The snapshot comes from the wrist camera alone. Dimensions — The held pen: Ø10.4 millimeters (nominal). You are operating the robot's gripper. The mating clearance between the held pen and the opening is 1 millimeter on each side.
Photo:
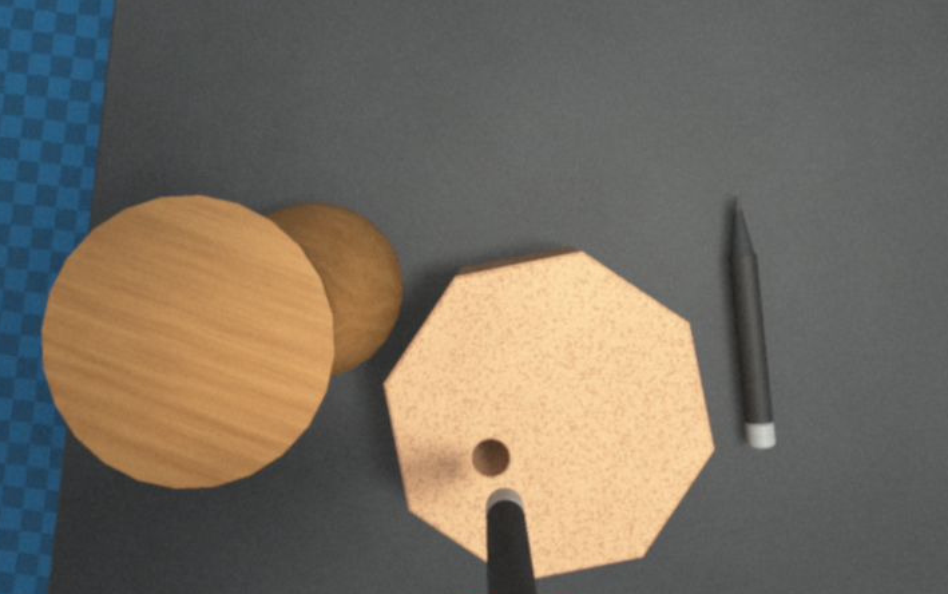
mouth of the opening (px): (490, 458)
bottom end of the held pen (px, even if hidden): (504, 505)
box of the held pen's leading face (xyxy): [489, 489, 519, 520]
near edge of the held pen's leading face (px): (504, 489)
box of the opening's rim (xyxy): [471, 439, 509, 477]
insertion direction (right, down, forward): [0.00, 0.00, 1.00]
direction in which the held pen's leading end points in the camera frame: [-0.03, 0.00, 1.00]
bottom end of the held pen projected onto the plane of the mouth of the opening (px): (503, 456)
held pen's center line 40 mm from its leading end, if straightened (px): (505, 576)
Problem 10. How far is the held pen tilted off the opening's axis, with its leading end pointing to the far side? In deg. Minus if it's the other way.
0
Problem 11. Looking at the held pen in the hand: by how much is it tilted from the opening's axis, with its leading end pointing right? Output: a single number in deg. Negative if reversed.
-1
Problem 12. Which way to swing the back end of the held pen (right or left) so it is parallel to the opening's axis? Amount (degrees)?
left, 1°
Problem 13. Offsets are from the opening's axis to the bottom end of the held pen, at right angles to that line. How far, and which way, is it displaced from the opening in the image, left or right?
4.2 mm right
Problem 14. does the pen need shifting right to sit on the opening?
no
